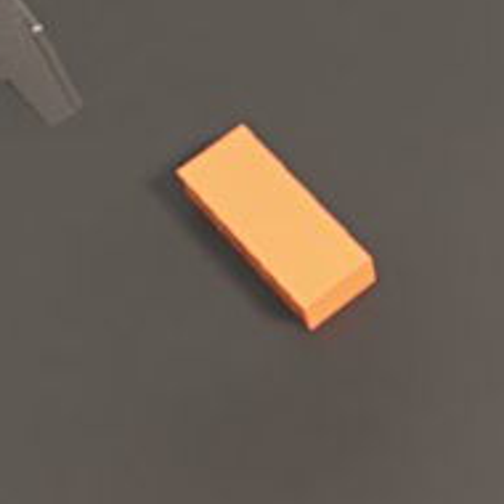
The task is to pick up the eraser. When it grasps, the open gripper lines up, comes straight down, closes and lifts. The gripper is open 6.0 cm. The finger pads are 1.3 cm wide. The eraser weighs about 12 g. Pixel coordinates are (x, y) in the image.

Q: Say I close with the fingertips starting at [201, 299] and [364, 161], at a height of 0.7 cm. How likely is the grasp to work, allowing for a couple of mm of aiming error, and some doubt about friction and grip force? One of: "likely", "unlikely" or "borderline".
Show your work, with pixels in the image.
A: Way in: clear.
The fingers overlap it by 0.6 cm from their tips.
Width at the pads: 2.2 cm
Once gripped, the pads press on it head-on.
Weight: about 12 g
Center of mass: [276, 225], 0.3 cm horizontally from the middle of where it's gripped
The pads can hold that.
Answer: likely
